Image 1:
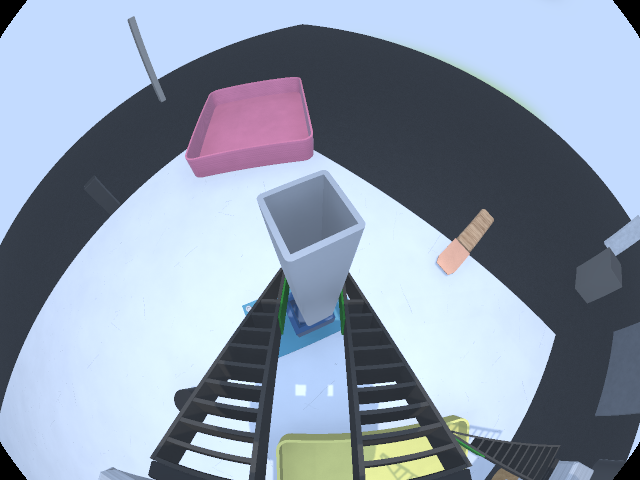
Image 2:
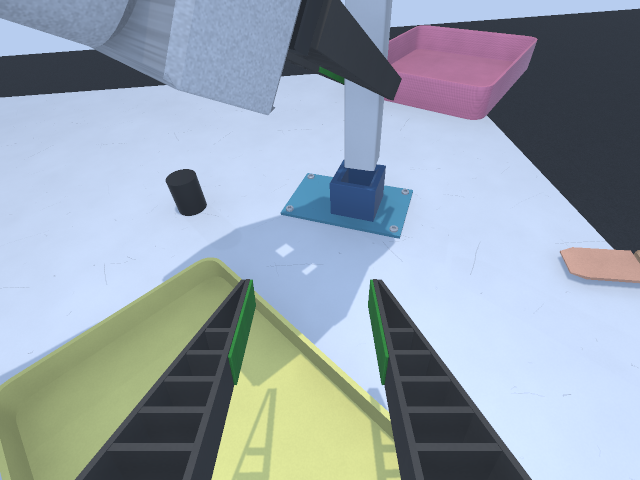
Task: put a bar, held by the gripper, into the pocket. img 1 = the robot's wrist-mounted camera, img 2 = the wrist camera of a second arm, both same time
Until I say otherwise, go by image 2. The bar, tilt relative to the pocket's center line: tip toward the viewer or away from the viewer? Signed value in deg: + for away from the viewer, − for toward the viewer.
0.7
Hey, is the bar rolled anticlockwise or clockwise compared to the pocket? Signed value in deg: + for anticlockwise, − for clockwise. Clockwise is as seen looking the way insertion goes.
2.2
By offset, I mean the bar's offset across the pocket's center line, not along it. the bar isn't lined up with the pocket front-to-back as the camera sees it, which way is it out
forward, toward the camera
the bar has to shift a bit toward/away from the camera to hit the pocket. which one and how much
away, 6.5 mm
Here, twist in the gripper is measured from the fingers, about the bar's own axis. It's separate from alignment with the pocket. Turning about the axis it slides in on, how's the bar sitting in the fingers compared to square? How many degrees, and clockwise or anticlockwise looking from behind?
27.4 degrees anticlockwise
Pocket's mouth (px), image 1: (307, 307)
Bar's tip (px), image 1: (314, 308)
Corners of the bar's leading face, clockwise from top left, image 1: (295, 302), (320, 290), (333, 314), (308, 326)
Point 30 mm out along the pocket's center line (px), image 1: (304, 298)
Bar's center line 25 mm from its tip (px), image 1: (313, 300)
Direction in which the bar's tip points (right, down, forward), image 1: [-0.01, 0.46, 0.89]
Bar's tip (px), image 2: (362, 161)
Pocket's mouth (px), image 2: (358, 173)
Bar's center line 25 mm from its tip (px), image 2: (363, 126)
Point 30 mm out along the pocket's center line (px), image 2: (359, 135)
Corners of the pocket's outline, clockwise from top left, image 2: (348, 164), (376, 168), (369, 184), (339, 179)
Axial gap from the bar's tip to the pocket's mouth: 14.4 mm
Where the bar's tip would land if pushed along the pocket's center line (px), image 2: (361, 179)
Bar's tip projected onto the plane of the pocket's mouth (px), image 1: (314, 311)
